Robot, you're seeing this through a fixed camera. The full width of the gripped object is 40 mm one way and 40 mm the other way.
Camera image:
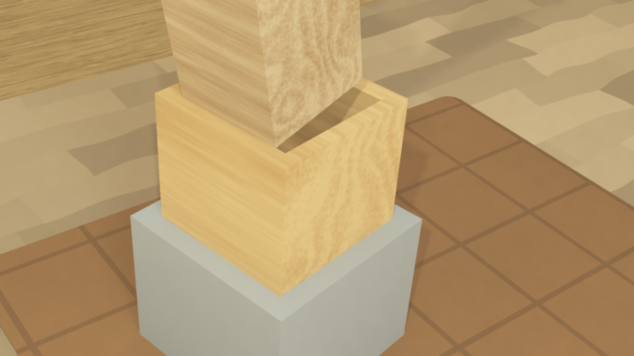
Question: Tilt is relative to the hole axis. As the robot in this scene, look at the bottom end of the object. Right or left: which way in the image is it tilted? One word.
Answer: right
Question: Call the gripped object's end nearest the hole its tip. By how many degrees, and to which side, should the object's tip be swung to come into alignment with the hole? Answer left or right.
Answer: 7 degrees, left
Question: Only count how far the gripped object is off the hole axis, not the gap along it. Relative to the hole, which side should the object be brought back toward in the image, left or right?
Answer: Right
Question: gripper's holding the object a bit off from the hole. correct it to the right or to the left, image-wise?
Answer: to the right
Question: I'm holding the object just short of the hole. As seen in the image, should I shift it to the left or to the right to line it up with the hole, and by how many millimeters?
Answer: To the right, 3 mm
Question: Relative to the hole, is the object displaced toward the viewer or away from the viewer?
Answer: Toward the viewer
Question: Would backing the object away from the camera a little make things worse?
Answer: No
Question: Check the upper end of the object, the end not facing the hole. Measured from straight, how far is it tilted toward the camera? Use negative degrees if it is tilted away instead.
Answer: 9°
